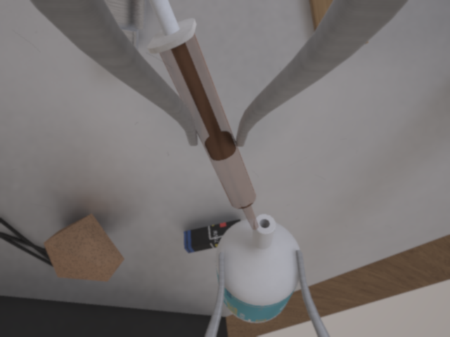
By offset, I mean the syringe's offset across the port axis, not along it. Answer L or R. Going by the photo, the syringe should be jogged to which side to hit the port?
R
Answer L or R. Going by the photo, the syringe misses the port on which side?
L
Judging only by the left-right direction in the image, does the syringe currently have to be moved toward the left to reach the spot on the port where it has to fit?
No
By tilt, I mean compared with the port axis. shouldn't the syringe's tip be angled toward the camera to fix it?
no
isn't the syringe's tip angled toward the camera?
yes
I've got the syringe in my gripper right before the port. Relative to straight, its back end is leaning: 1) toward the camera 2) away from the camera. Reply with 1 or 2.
2
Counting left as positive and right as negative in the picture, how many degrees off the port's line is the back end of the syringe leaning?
19°
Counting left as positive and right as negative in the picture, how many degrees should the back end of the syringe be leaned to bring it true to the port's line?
-19°
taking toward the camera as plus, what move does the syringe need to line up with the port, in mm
-3.5 mm
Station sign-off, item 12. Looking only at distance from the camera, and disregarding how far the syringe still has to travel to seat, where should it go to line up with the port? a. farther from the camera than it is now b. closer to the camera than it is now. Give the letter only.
a
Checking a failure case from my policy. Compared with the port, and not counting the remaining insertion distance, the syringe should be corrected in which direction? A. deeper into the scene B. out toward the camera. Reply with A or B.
A
